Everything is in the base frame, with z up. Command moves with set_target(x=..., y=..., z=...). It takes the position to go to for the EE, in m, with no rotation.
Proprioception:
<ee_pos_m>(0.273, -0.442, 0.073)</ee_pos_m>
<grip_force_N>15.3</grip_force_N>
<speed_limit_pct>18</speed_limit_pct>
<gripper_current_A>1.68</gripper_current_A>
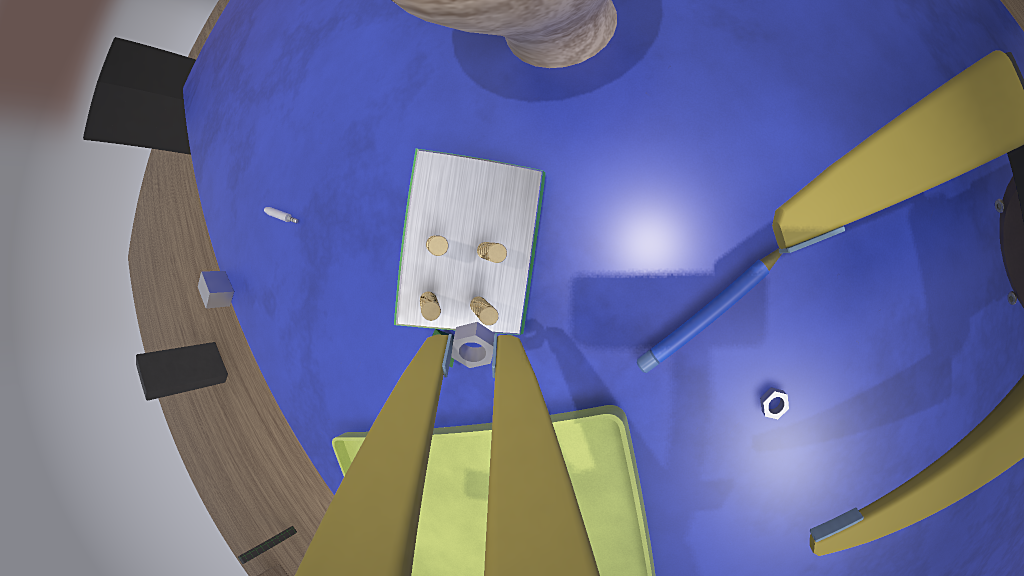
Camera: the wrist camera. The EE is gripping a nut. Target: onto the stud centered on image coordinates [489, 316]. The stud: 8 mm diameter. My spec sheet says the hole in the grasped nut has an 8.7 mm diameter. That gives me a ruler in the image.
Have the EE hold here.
set_target(x=0.273, y=-0.442, z=0.073)
